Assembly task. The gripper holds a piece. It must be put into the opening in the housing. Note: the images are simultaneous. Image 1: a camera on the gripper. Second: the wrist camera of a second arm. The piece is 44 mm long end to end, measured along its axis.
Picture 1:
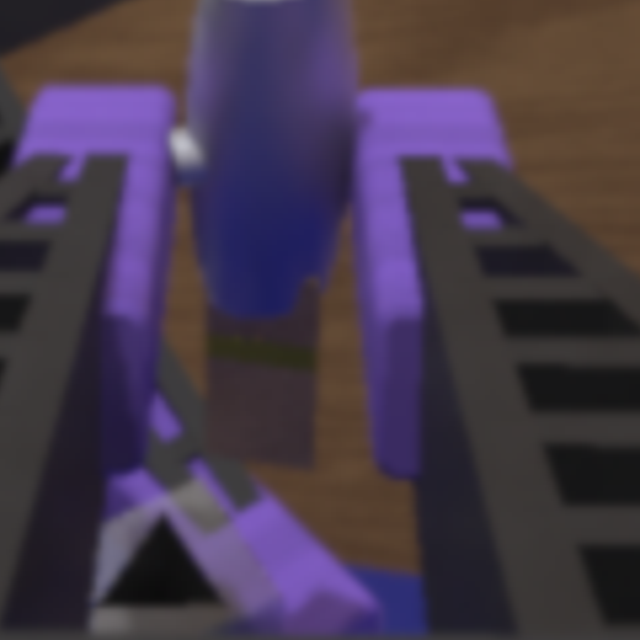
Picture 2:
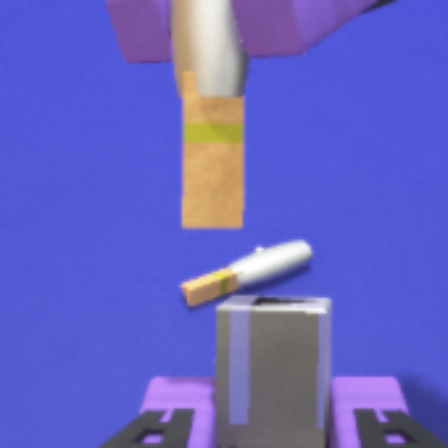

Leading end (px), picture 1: (264, 439)
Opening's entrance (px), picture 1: (161, 573)
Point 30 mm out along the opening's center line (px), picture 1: (156, 286)
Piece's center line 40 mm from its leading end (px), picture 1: (274, 12)
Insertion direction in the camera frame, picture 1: [-0.02, 0.81, 0.59]
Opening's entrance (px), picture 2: (275, 301)
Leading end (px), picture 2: (209, 226)
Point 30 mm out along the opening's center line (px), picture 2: (278, 61)
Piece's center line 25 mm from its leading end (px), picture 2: (211, 26)
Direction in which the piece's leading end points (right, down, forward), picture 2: [-0.01, 1.00, 0.04]
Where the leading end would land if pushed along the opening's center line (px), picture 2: (209, 299)
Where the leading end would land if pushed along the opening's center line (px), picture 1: (262, 520)
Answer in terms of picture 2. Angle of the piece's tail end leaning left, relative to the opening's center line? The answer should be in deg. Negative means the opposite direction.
0
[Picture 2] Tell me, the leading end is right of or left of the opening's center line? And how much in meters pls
Left, 0.008 m
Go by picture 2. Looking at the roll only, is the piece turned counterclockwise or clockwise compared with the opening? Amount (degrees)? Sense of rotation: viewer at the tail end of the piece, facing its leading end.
Clockwise, 11 degrees
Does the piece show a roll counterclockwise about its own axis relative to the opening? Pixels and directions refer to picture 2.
No
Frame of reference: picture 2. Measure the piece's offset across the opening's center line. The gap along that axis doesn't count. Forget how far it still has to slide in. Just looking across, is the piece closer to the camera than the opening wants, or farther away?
farther away
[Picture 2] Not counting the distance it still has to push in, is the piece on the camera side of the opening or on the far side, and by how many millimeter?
On the far side, 1 mm.
